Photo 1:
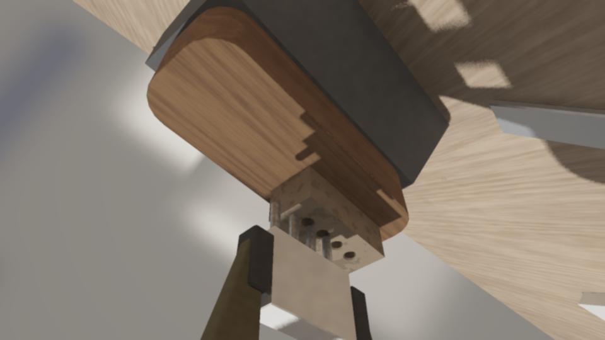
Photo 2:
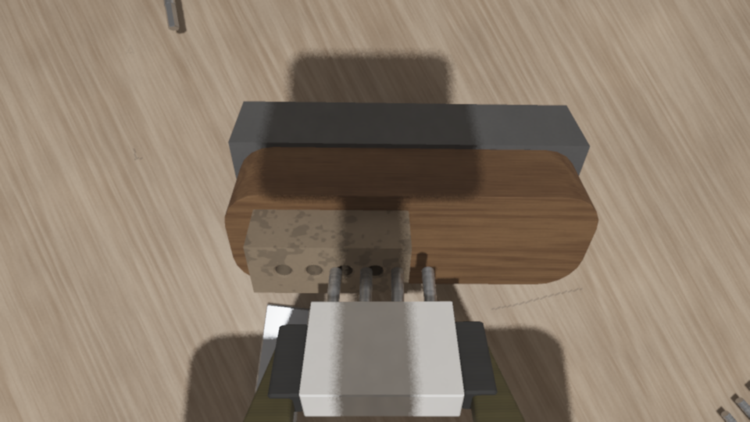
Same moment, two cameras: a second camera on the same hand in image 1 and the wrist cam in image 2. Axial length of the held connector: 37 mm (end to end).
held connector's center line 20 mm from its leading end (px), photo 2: (381, 337)
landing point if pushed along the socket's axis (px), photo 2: (381, 269)
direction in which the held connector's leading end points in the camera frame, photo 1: [-0.02, -0.68, 0.73]
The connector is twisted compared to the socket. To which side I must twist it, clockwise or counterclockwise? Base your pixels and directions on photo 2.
Clockwise
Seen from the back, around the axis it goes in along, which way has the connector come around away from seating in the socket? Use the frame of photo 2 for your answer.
Counterclockwise
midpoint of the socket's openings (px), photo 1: (329, 240)
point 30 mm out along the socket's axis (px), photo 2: (320, 377)
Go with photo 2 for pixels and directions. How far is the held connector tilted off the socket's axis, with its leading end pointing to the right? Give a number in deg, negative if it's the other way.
1
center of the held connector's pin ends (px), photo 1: (302, 222)
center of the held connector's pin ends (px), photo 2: (381, 271)
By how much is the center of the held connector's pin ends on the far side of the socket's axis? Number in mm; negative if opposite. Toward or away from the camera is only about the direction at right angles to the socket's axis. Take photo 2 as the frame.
-1.2
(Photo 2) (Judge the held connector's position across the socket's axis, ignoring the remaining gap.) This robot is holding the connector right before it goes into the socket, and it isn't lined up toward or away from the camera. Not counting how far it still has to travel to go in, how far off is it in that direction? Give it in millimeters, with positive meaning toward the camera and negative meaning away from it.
+1.2 mm
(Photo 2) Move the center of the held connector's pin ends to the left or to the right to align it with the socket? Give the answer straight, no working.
left
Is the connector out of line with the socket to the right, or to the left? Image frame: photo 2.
right
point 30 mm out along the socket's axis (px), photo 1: (335, 323)
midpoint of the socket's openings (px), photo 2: (329, 271)
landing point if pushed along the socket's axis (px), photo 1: (302, 221)
